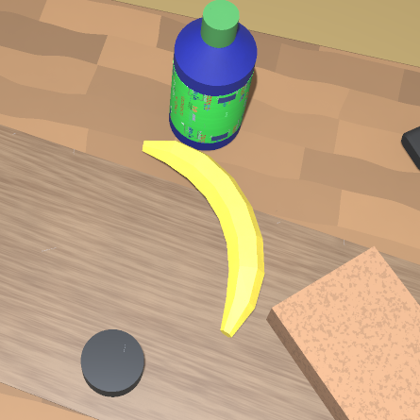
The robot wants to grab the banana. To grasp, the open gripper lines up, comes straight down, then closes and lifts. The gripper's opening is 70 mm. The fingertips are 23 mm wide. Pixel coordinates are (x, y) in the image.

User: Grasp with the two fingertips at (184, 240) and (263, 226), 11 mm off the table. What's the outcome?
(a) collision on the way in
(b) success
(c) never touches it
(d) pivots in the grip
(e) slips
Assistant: b
